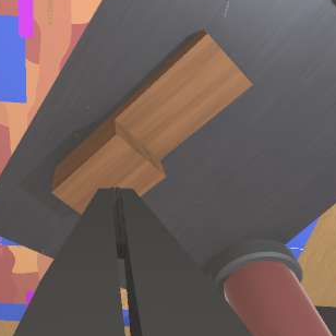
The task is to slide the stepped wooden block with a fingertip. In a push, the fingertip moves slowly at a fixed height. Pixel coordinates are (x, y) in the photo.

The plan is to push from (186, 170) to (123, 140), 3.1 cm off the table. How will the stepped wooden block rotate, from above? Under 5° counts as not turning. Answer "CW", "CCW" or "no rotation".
no rotation
